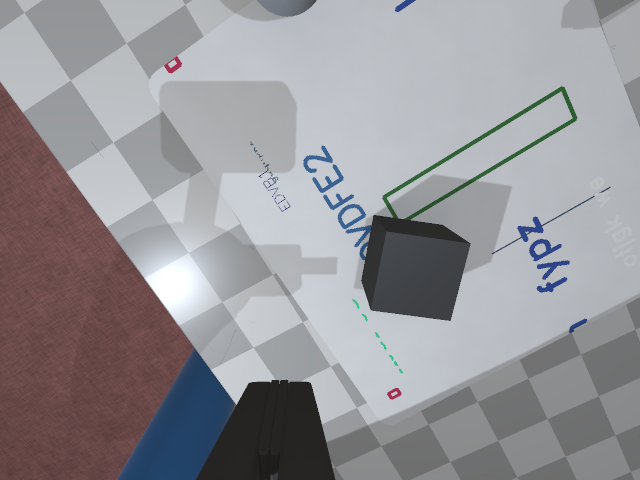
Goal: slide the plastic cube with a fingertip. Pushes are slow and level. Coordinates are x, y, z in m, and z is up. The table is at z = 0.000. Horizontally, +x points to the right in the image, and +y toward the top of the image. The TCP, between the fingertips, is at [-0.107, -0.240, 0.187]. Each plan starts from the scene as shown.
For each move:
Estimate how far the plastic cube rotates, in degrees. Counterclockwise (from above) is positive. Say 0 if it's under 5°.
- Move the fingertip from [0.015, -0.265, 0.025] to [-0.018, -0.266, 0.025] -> -10
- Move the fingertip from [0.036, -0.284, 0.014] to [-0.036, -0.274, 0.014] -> -45
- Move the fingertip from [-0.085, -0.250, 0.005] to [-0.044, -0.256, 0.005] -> 0
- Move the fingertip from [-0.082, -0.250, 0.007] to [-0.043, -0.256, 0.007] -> 0
